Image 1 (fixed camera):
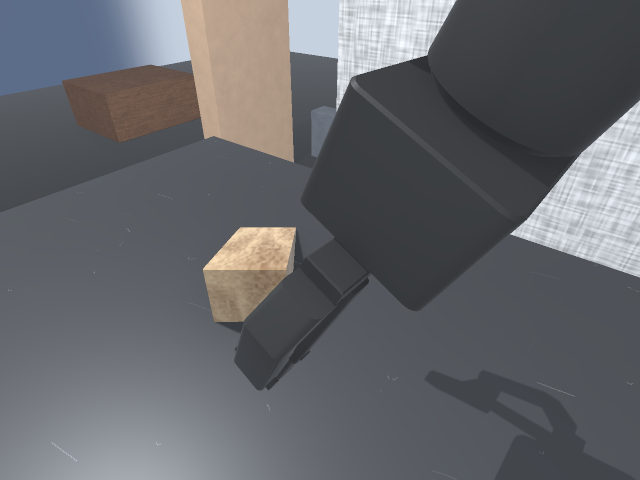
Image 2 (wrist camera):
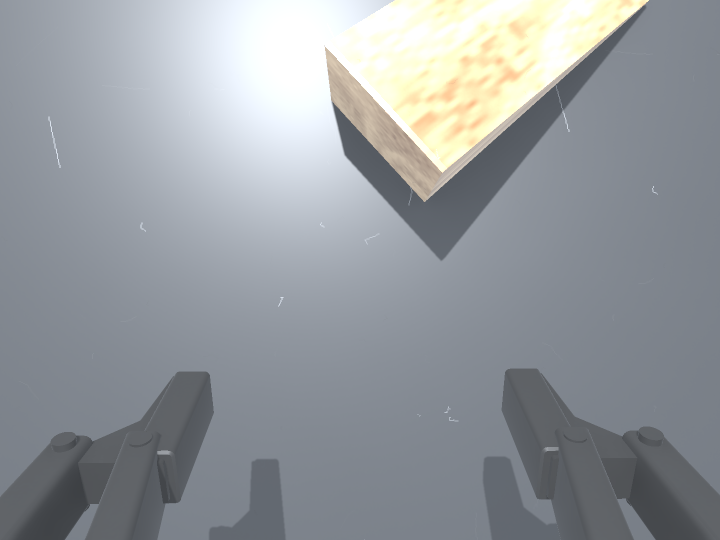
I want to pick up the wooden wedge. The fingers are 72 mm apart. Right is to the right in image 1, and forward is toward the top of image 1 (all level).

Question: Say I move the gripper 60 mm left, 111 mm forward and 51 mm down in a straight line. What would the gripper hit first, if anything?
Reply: The wooden wedge
